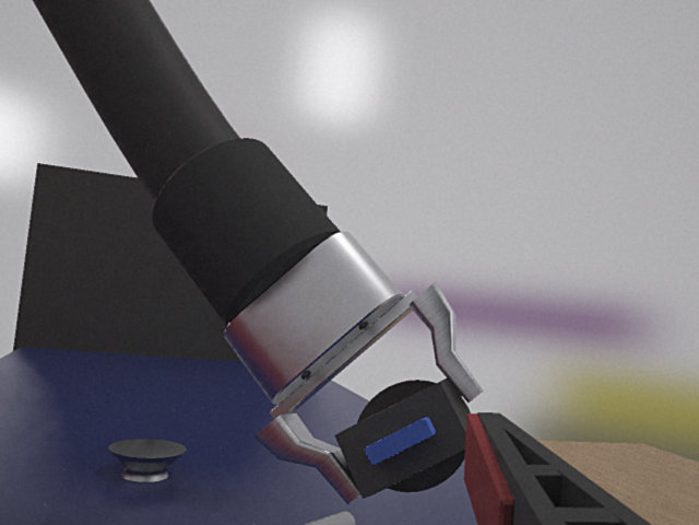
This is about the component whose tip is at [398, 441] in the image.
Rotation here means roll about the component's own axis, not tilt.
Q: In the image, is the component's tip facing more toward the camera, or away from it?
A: Toward

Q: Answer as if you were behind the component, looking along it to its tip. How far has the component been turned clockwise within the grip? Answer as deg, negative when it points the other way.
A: -13

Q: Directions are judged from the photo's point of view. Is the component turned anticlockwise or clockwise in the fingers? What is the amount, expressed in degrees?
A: Clockwise, 13 degrees

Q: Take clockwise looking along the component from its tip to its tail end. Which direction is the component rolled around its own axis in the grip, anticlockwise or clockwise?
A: Clockwise
